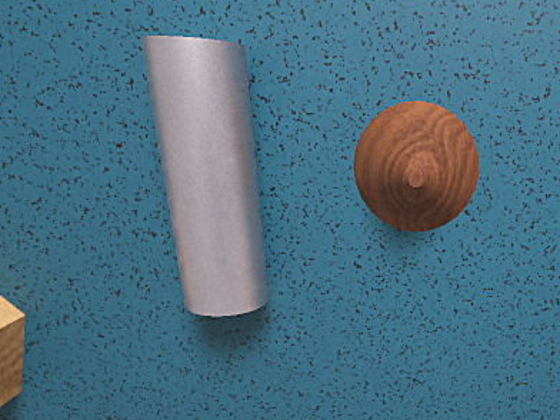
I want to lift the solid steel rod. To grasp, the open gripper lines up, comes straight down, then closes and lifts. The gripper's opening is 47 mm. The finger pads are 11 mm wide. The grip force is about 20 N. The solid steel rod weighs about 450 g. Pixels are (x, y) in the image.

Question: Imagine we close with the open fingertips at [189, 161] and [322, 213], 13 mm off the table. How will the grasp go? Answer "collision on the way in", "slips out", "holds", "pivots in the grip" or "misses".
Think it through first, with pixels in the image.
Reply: Way in: a finger hits the solid steel rod at [171, 152].
Answer: collision on the way in
